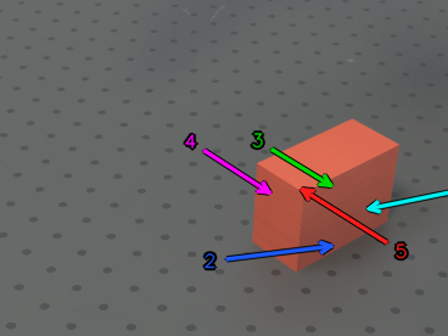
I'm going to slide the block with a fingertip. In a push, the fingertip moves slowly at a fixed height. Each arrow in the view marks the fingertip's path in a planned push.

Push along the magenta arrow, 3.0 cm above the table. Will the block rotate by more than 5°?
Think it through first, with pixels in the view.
The push goes from (204, 151) to (268, 192).
In the view, it goes mostly right.
The center of mass is at (324, 193). Projected to the push's height, it's at (327, 174).
The push's line passes below the center of mass.
Pushing right, below the center of mass, turns it counterclockwise.
Answer: Yes.
